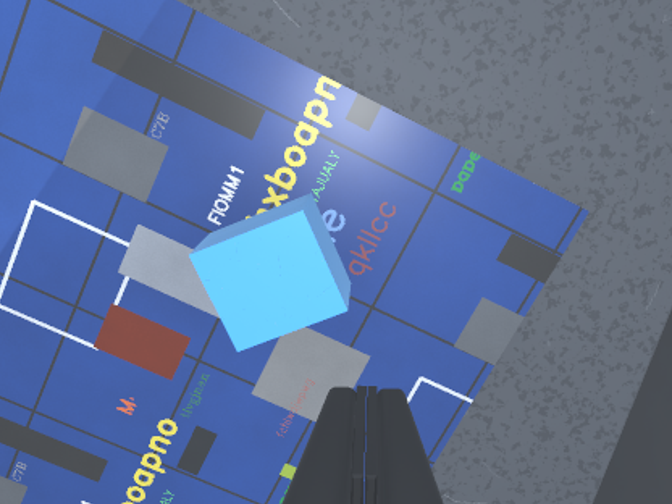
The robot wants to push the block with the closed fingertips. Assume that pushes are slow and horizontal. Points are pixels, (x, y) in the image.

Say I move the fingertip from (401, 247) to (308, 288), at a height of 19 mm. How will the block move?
It slides, and turns clockwise by about 25° (seen from above).
